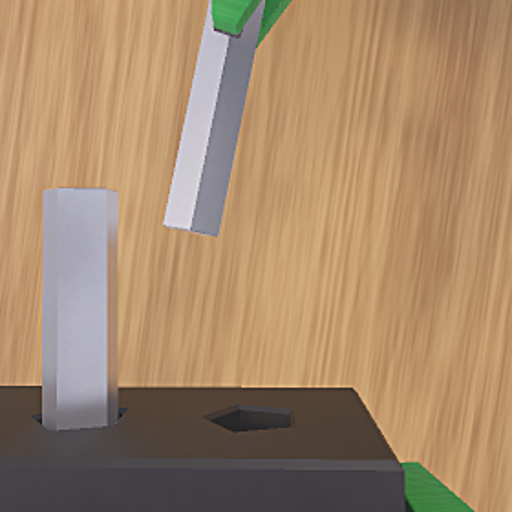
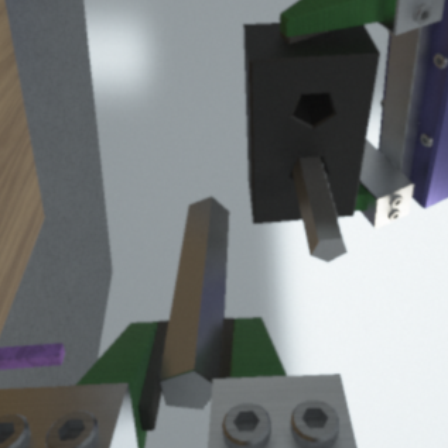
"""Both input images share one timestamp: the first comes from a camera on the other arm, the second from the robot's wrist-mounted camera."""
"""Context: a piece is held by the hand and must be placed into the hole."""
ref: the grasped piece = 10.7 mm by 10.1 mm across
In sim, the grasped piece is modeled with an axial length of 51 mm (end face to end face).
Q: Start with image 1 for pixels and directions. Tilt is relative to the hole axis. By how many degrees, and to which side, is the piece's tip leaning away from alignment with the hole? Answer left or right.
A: 11 degrees, left
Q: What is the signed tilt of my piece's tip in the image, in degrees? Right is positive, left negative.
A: -11°
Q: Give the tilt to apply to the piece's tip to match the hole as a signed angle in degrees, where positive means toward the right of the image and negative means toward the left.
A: +11°
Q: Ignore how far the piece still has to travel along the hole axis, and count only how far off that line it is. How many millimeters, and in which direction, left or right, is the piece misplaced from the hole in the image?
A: 10 mm, left
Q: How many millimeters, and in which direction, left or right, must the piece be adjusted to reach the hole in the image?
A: 10 mm, right
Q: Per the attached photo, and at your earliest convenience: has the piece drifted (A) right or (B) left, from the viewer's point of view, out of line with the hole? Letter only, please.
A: B
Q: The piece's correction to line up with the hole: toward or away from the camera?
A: Toward
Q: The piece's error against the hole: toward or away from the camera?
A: Away
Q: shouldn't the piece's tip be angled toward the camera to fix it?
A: no
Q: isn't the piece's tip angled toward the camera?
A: yes
